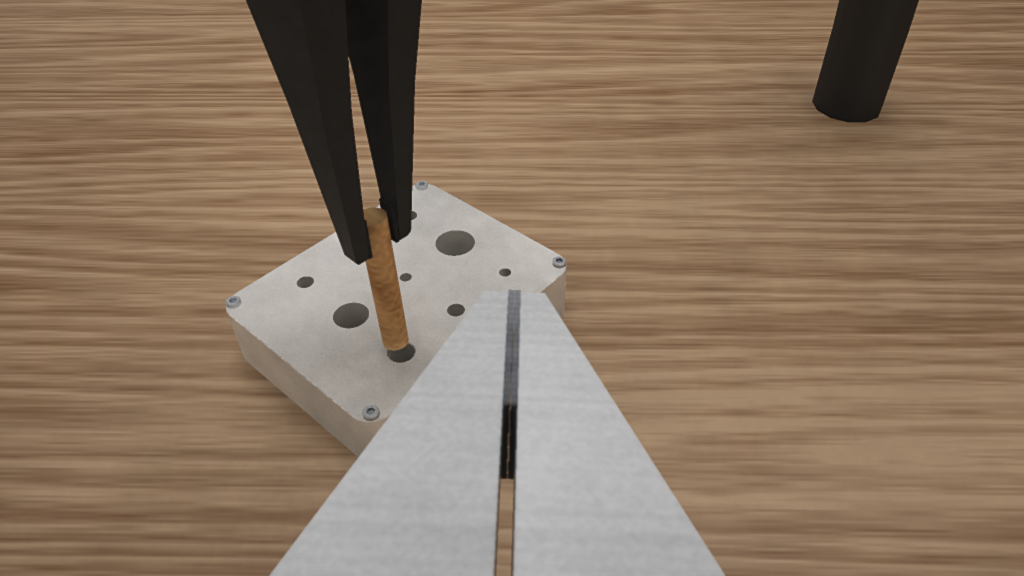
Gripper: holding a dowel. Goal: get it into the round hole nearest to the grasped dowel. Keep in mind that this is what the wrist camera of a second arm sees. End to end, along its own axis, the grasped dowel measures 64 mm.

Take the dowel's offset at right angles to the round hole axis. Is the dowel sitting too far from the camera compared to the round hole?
Yes

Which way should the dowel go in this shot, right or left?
It should go right.
